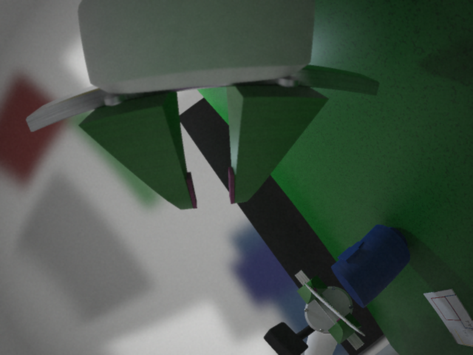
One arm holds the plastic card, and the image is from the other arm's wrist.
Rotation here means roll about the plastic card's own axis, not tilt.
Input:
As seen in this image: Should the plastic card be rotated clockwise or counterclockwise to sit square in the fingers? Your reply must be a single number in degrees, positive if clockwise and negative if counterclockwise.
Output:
7
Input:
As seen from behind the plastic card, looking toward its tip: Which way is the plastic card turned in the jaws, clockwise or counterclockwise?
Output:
clockwise
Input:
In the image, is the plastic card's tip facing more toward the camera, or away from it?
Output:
toward
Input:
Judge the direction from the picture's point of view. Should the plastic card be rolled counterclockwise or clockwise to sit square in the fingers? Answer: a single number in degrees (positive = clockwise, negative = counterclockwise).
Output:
7
